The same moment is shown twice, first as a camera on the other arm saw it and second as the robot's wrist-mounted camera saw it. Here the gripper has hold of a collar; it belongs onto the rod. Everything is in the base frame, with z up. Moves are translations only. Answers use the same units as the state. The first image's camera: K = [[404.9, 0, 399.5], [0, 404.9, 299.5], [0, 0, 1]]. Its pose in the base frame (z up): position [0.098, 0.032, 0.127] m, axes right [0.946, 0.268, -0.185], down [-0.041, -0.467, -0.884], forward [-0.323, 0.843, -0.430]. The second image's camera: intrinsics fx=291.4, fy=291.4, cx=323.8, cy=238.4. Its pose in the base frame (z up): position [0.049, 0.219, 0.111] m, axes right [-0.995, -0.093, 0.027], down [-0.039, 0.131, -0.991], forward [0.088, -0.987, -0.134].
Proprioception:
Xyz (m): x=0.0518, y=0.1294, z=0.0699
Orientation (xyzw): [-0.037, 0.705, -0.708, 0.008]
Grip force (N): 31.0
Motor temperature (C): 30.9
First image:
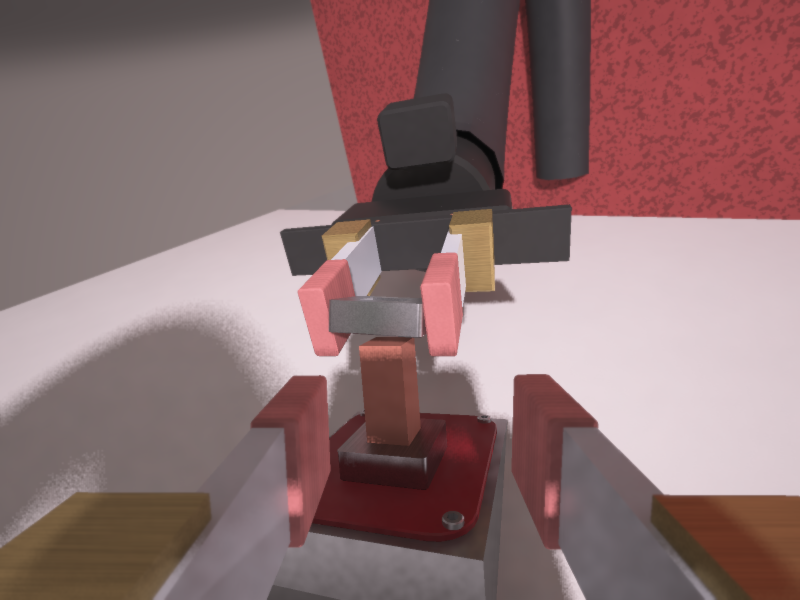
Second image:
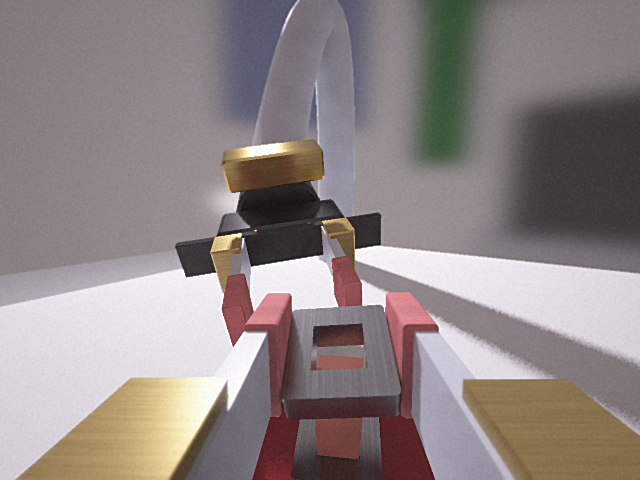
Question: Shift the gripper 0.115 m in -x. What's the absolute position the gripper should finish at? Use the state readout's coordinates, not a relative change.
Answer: x=-0.0632, y=0.1294, z=0.0699
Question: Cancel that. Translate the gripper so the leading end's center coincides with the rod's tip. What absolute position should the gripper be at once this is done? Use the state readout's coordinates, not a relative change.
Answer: x=0.0518, y=0.1279, z=0.0661
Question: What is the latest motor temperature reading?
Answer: 30.9 C
